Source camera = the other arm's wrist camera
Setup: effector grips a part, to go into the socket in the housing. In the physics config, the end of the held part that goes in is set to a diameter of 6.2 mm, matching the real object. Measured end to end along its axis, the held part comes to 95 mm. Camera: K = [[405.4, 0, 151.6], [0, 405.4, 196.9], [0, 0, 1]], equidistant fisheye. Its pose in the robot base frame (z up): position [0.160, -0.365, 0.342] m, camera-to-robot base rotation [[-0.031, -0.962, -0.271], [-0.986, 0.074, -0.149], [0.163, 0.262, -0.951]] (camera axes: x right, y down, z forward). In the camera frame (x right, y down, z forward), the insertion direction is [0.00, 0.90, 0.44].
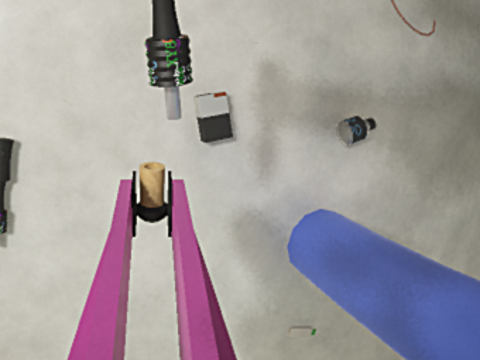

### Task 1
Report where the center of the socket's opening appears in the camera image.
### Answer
[152, 166]

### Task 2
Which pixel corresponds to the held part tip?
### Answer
[174, 117]

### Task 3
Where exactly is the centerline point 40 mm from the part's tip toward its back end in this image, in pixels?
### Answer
[165, 19]

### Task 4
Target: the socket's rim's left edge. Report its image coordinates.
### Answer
[144, 166]

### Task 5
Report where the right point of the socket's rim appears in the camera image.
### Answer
[159, 166]

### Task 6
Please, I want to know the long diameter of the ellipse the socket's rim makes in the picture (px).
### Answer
16 px

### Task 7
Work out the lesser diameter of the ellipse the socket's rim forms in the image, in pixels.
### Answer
6 px

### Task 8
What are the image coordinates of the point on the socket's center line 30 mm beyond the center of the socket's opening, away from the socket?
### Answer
[152, 95]

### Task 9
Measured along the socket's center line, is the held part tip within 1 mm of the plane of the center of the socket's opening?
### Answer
No

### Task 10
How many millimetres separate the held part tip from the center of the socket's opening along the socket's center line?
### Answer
20 mm

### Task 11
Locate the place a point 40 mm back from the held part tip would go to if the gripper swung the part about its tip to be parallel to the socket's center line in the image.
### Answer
[175, 18]

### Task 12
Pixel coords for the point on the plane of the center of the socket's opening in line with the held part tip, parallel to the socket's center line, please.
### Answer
[173, 163]

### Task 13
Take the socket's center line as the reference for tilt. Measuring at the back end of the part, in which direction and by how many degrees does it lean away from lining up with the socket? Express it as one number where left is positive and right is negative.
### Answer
+6°

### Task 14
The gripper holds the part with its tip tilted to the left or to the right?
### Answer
The tip is tilted to the right.

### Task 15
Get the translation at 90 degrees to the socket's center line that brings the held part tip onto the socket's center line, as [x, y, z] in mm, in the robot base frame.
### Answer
[-0.4, 9.5, 2.3]

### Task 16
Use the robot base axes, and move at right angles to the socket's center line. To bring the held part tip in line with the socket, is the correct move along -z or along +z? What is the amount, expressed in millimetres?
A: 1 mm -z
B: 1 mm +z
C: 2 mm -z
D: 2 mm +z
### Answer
D

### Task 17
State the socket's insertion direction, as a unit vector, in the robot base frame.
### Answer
[-0.98, 0.00, -0.19]

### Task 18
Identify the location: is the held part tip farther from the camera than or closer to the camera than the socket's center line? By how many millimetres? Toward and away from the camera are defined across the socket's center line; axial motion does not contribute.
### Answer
Farther, 4 mm

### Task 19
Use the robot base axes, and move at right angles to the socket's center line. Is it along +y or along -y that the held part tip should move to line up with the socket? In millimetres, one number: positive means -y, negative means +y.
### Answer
-9

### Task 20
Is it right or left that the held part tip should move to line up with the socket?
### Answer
Left

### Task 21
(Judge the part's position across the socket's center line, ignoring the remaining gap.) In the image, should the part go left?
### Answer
Yes
